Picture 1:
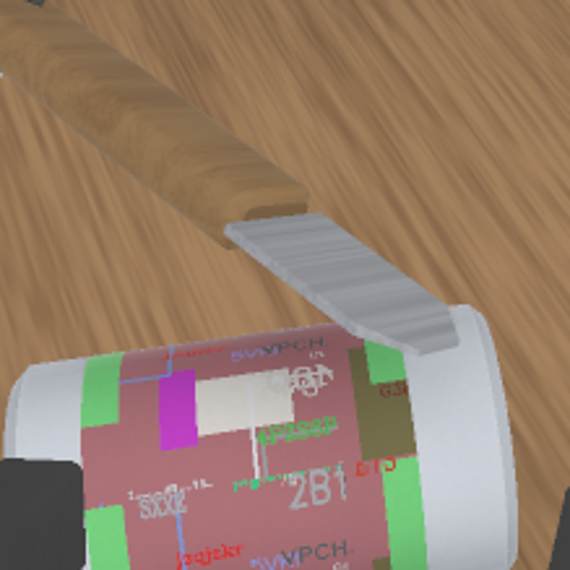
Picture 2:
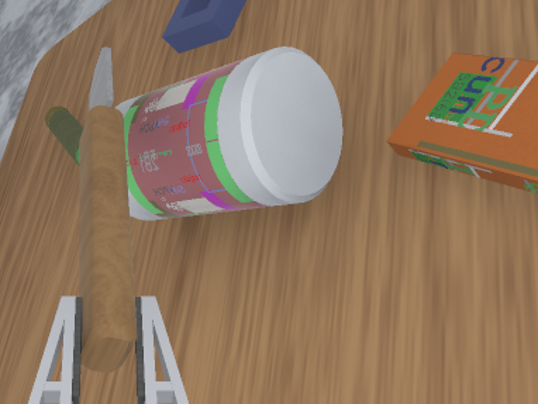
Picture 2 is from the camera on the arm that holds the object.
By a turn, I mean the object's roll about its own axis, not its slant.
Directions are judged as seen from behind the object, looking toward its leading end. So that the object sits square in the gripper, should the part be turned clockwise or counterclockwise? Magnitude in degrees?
17 deg counterclockwise

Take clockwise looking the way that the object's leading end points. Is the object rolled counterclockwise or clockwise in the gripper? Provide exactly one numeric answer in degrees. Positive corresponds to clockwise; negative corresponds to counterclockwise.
17

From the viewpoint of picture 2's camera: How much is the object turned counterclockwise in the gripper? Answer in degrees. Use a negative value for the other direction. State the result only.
-17

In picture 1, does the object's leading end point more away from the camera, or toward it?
toward
